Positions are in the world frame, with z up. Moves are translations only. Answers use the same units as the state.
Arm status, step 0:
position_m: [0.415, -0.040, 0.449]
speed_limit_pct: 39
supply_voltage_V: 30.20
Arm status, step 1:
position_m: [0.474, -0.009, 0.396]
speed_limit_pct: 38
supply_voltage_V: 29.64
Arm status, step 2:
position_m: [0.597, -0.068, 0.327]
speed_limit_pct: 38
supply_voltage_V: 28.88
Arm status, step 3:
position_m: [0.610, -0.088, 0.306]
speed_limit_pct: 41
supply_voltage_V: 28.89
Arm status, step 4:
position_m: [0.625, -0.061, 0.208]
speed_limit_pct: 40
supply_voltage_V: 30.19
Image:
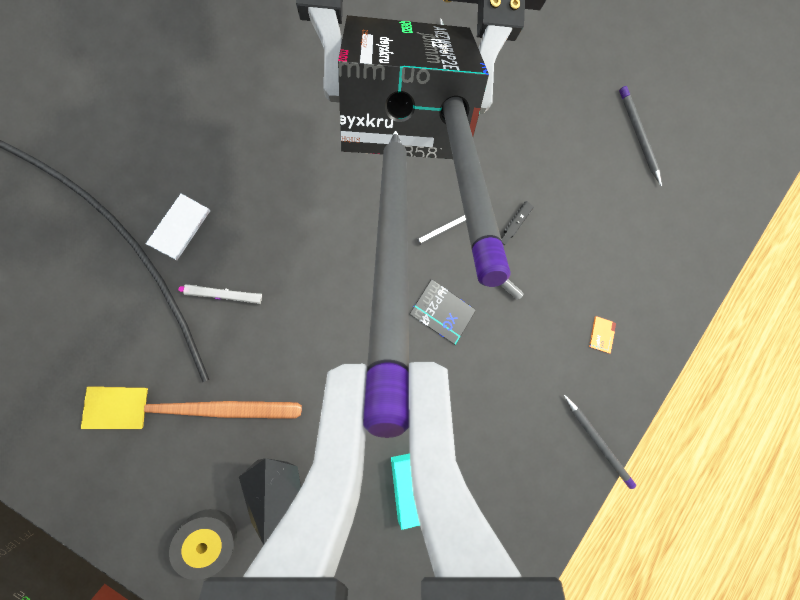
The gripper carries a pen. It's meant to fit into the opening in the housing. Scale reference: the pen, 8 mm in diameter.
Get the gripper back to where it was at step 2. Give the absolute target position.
[0.597, -0.068, 0.327]
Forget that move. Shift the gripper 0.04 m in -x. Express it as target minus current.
[-0.040, 0.000, 0.000]
